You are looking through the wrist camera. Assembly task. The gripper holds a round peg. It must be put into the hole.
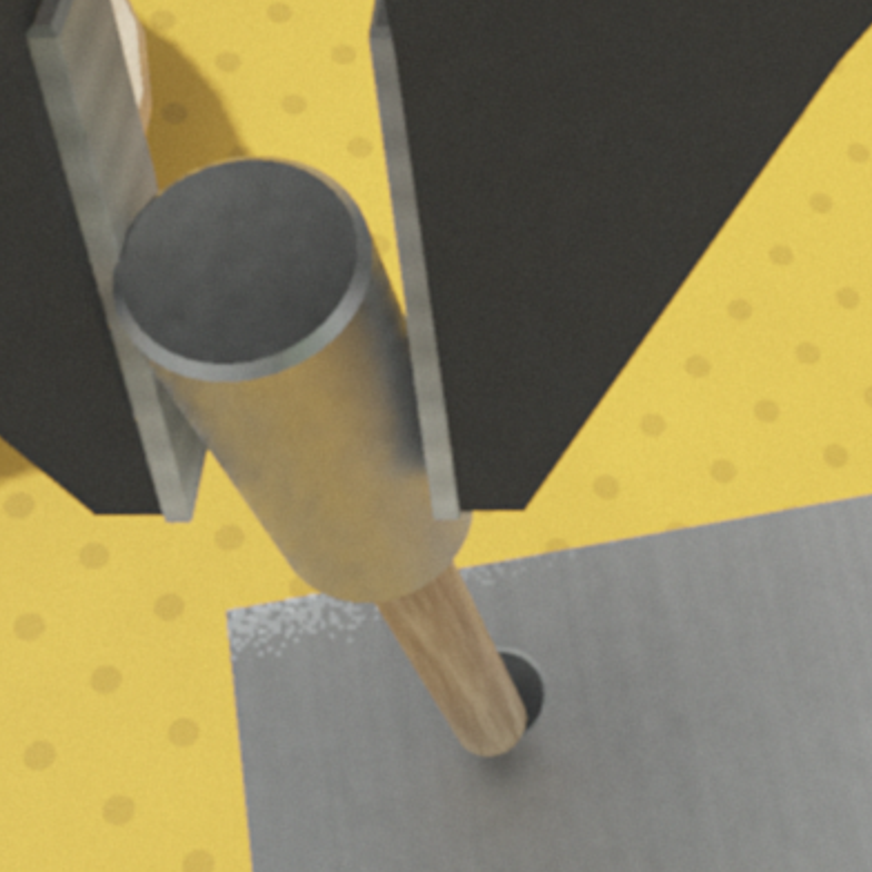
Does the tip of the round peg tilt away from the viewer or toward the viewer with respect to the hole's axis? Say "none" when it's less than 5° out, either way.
none
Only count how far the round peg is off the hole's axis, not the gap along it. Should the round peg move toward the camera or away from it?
away
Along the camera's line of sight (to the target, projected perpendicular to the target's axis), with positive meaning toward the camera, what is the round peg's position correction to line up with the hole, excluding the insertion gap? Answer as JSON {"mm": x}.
{"mm": -3.1}
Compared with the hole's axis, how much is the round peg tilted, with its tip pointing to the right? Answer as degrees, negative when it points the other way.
4
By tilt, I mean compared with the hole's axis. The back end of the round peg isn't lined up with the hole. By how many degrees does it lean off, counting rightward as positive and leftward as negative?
-4°
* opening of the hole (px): [497, 694]
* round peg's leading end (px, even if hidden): [491, 723]
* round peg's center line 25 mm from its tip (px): [428, 607]
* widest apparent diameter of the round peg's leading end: 51 px
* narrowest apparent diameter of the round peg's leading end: 47 px
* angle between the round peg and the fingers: 20°
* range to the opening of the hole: 14.5 cm
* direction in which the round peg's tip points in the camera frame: [0.01, 0.42, 0.91]
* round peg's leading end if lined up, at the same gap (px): [493, 679]
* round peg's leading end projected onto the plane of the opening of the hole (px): [495, 738]
